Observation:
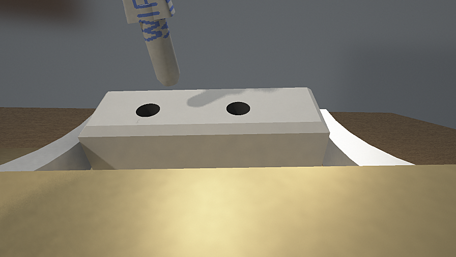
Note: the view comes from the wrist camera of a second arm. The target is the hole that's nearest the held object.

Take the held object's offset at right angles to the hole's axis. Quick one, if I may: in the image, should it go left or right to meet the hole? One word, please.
left
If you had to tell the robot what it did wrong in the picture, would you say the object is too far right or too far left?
I'd say it's too far right.
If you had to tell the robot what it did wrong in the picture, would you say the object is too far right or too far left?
I'd say it's too far right.
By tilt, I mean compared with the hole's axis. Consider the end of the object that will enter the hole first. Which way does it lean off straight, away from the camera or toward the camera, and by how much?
Toward the camera, 5°
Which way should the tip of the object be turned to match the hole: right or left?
Left
